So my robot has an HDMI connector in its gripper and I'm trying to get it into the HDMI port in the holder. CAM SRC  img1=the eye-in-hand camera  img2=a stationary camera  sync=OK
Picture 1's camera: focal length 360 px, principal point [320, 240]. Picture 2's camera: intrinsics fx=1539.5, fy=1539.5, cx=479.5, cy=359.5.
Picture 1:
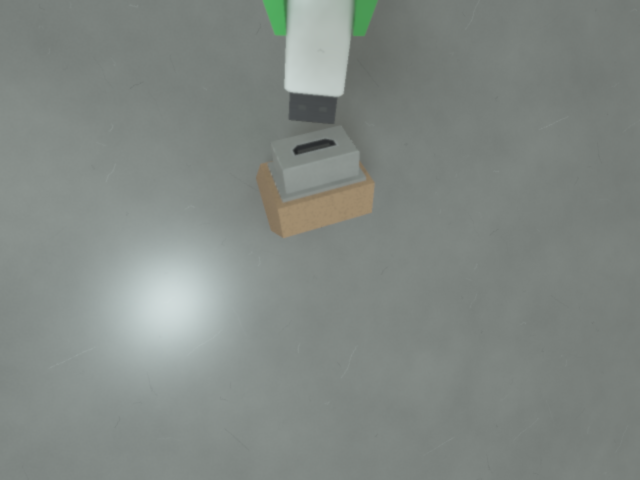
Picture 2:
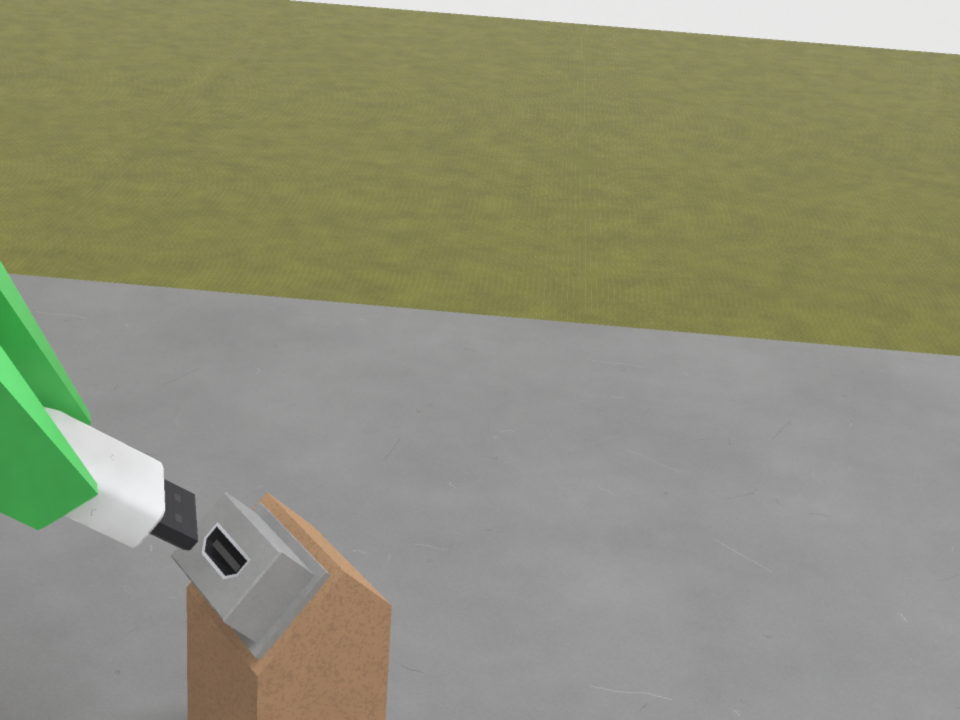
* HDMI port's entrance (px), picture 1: [313, 146]
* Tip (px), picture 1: [311, 119]
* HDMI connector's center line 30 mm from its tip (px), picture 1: [320, 5]
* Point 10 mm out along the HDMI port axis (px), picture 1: [311, 119]
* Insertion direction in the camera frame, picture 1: [0.04, 0.64, 0.77]
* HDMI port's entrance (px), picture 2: [223, 553]
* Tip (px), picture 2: [190, 525]
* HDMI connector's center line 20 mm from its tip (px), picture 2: [97, 480]
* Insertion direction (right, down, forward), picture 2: [0.56, 0.53, 0.64]
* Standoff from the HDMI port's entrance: 10.4 mm
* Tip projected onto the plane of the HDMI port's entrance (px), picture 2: [227, 550]
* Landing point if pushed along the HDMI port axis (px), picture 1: [313, 147]
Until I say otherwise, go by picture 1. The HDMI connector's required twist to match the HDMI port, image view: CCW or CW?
CCW
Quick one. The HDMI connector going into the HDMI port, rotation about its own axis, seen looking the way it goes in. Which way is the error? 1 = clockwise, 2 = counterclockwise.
1
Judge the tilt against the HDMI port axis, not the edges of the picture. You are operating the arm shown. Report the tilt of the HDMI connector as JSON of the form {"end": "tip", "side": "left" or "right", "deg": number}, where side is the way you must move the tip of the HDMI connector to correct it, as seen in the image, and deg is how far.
{"end": "tip", "side": "right", "deg": 8}
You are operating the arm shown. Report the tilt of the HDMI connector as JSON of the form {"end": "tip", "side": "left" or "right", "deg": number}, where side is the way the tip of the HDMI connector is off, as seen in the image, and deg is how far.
{"end": "tip", "side": "left", "deg": 8}
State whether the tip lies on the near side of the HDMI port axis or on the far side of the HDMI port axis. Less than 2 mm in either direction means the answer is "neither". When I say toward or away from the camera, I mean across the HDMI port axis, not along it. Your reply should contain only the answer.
neither
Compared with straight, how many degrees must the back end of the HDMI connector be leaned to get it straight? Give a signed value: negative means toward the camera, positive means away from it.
-12°
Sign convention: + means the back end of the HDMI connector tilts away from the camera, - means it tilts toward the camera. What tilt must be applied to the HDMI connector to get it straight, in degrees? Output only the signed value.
-12
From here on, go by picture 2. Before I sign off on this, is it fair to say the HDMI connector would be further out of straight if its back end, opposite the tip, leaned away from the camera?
Yes
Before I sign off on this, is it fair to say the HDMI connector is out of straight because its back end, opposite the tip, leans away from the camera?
Yes
